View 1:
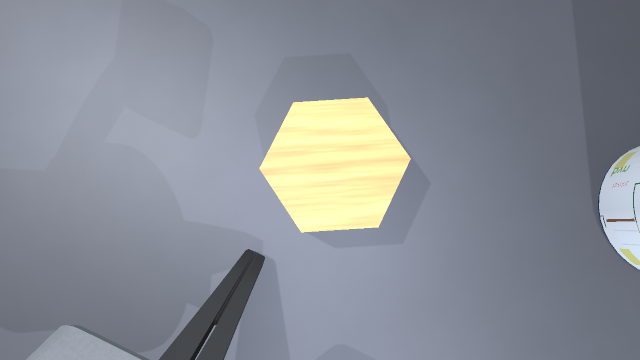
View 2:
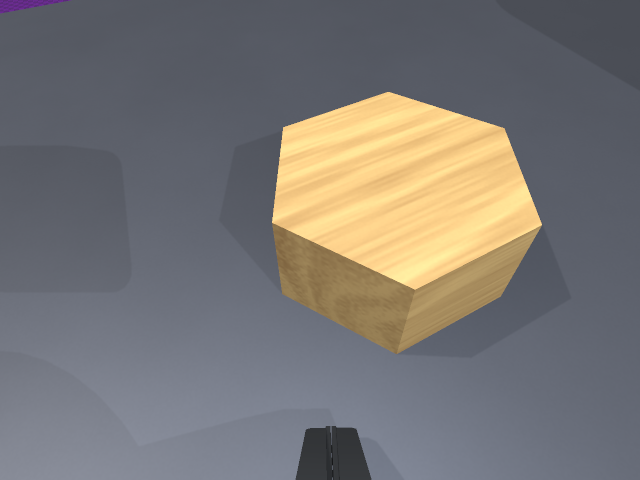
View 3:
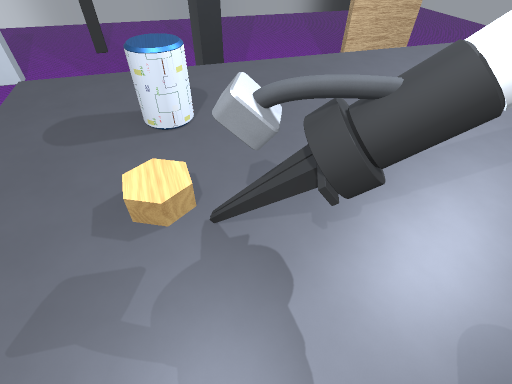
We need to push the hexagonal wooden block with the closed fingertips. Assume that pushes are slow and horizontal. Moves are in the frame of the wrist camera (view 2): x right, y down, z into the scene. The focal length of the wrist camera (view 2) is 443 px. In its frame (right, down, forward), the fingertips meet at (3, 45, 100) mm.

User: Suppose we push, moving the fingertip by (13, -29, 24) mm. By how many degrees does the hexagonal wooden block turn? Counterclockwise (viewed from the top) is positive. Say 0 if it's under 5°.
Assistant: 0
